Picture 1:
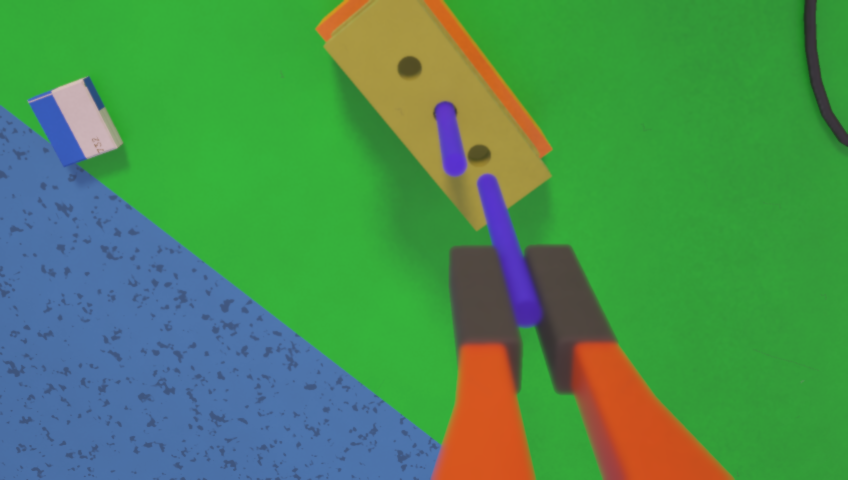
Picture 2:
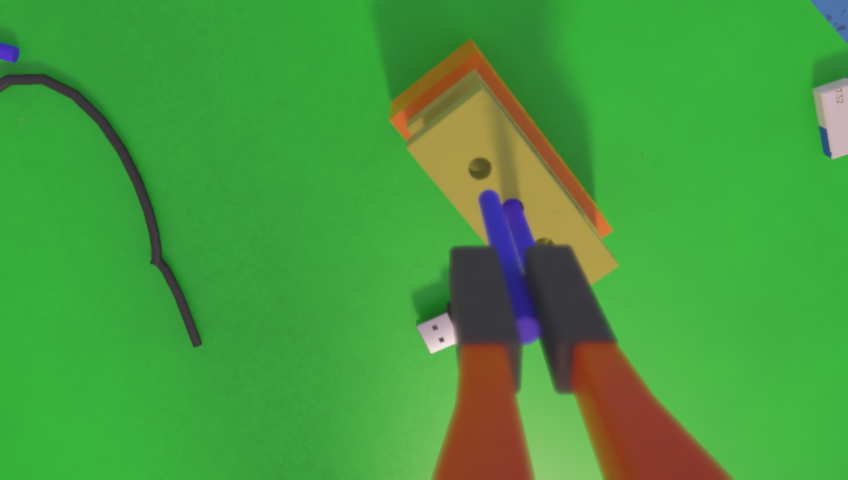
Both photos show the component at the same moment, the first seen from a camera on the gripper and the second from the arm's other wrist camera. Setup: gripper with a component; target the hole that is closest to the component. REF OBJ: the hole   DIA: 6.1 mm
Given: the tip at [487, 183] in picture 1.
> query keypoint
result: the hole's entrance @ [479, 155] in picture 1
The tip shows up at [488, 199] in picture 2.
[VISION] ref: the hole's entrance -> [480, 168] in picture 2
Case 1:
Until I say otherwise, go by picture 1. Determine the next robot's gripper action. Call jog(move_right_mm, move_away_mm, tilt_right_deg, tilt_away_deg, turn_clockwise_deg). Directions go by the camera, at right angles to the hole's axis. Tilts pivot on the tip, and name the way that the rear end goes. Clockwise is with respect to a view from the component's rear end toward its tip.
jog(0.0, 0.2, 0, 0, 0)

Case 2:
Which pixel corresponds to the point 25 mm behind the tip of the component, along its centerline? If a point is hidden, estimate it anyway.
[499, 222]

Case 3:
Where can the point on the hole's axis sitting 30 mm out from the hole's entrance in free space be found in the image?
[490, 193]

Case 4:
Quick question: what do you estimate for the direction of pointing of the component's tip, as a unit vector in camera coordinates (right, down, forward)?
[-0.02, -0.38, 0.92]

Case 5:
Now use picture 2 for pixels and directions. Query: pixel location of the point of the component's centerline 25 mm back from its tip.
[499, 238]

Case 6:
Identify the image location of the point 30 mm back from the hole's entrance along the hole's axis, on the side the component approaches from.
[491, 207]

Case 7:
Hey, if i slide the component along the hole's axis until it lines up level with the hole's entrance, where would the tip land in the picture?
[480, 169]

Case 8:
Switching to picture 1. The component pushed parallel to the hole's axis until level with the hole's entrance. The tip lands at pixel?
[478, 155]

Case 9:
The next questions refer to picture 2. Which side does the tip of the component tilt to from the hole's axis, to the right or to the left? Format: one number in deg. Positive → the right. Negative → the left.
0
